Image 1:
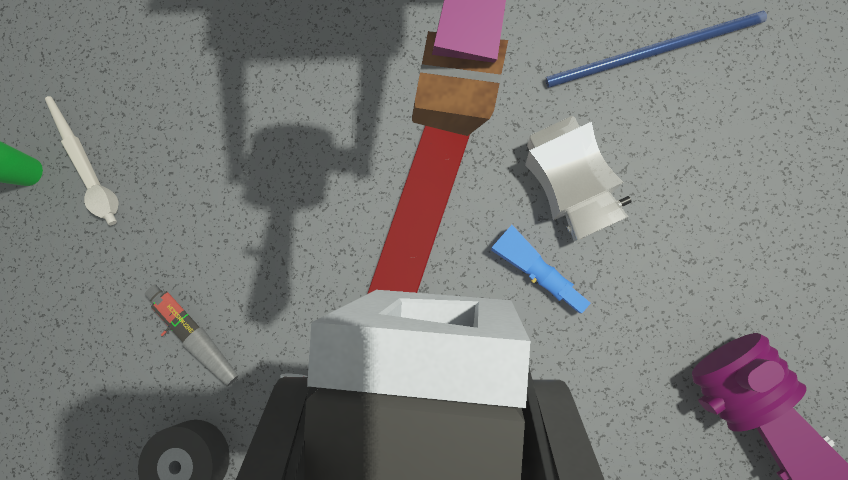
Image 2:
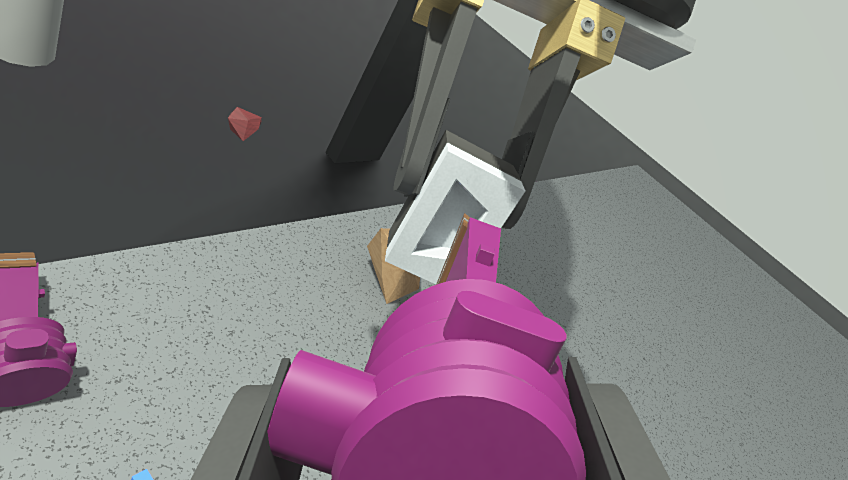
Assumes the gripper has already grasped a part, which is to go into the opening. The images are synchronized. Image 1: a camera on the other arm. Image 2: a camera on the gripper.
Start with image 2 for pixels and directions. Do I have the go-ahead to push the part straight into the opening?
No. Swing the part's back end 4.3° to the right and 7.1° away from the viewer, pivoting on its tip. Roll it 9.3° clockwise, as seen from its back end. Move the part 2.9 mm to the left and 4.7 mm away from the viewer. Then push it straight in.
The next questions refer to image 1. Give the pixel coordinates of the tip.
(445, 122)
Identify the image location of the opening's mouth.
(433, 308)
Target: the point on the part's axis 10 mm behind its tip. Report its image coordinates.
(458, 55)
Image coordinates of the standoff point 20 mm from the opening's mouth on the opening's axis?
(442, 185)
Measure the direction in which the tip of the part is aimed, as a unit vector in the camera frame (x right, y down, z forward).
[-0.19, 0.98, 0.08]
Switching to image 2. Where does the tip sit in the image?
(466, 258)
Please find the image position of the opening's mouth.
(452, 227)
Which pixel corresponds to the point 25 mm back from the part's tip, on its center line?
(464, 302)
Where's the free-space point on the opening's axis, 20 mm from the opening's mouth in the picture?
(455, 258)
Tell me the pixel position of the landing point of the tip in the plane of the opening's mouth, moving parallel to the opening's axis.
(460, 212)
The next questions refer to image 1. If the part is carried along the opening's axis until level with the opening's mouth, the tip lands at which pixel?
(432, 313)
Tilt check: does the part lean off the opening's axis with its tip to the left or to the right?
Left
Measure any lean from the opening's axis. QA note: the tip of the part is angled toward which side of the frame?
Left
